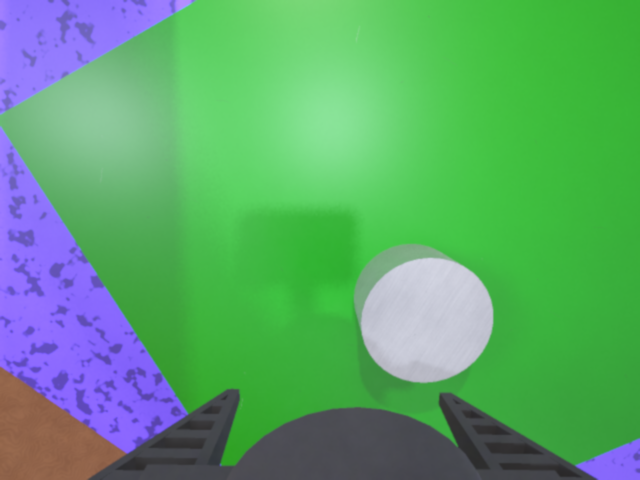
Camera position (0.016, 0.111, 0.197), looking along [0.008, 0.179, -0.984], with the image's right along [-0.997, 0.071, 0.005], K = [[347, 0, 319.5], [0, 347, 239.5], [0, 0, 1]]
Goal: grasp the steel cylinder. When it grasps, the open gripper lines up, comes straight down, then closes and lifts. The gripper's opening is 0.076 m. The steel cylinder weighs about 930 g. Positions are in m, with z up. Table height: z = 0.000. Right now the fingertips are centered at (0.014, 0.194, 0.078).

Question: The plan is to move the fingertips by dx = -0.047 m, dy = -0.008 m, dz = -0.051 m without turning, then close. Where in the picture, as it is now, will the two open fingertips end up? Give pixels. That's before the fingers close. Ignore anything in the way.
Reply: (349, 313) and (495, 316)

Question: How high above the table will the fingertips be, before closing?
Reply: 0.027 m

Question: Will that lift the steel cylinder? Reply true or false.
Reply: true

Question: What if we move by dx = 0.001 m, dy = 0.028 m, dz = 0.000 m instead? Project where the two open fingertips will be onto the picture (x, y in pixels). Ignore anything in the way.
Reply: (245, 458) and (437, 461)

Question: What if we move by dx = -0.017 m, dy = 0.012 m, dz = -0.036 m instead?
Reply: (293, 369) and (448, 372)

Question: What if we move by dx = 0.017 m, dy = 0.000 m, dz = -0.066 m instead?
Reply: (236, 324) and (370, 327)
